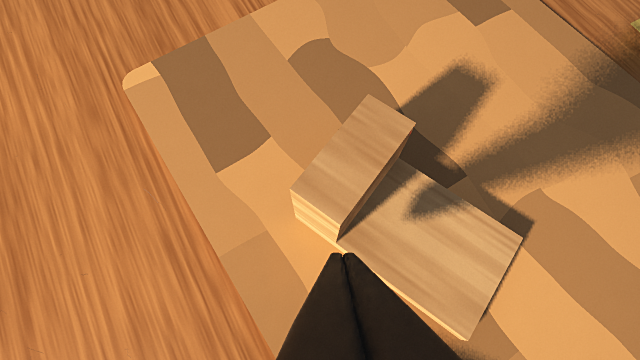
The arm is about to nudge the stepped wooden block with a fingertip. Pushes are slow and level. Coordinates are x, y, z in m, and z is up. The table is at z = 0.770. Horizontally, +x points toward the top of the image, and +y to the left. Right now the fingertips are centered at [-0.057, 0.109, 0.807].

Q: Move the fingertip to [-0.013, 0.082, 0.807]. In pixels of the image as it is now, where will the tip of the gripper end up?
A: [399, 162]

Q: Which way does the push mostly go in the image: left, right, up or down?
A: up

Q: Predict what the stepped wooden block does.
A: It slides along with almost no turn.

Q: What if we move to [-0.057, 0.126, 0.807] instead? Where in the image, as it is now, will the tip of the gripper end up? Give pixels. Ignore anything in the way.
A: [298, 263]
